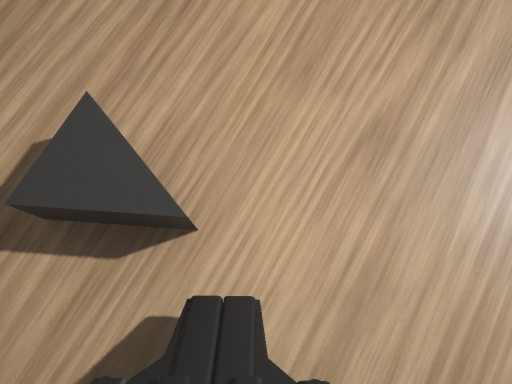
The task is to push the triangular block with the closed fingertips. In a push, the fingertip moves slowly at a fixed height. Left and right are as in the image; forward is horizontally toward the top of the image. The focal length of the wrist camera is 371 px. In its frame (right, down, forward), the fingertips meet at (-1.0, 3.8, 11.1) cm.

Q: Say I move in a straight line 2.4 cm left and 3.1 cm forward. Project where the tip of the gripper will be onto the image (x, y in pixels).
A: (153, 216)

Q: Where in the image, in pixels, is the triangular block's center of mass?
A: (106, 178)

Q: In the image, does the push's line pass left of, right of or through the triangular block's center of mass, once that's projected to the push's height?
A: Right of it

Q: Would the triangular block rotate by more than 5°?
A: Yes
